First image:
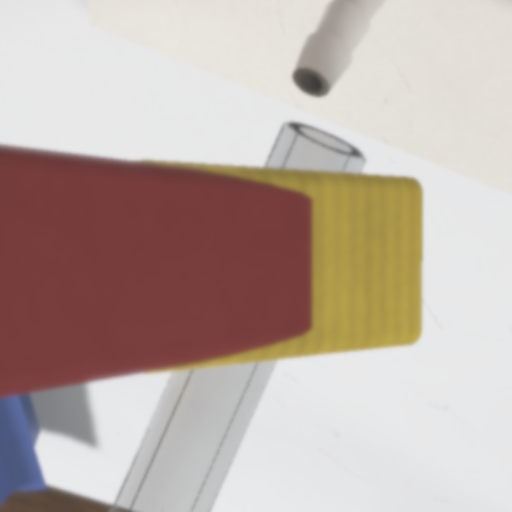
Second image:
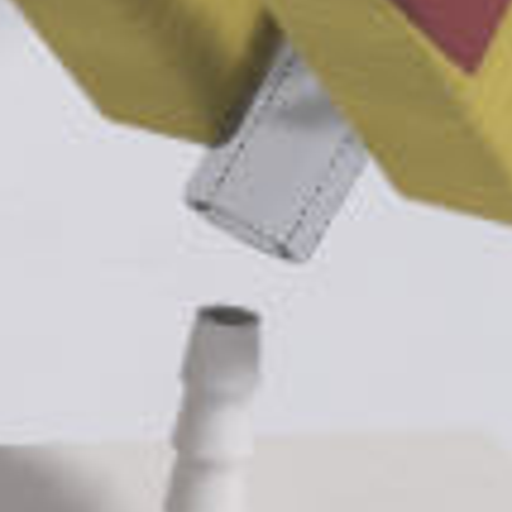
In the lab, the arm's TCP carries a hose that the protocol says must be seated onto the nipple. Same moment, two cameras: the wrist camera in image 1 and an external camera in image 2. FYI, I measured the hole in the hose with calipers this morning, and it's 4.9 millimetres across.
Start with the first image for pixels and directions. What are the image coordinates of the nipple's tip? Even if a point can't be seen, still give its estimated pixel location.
[310, 82]

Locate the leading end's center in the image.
[325, 139]

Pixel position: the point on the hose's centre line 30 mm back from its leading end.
[181, 464]

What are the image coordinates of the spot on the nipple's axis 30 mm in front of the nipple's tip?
[149, 369]

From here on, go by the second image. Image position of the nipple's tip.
[228, 315]

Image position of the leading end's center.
[242, 231]

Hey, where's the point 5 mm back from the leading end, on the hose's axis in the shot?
[289, 151]

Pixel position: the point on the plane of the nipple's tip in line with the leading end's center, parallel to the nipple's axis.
[233, 295]

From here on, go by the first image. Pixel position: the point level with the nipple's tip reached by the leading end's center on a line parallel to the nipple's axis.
[343, 107]

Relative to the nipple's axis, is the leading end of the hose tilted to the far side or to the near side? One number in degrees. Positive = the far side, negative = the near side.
-25

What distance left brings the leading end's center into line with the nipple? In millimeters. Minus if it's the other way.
3.4

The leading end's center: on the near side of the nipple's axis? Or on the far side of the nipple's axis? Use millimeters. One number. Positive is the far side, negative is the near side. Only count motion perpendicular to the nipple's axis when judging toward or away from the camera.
0.9

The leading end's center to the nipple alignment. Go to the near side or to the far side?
near side
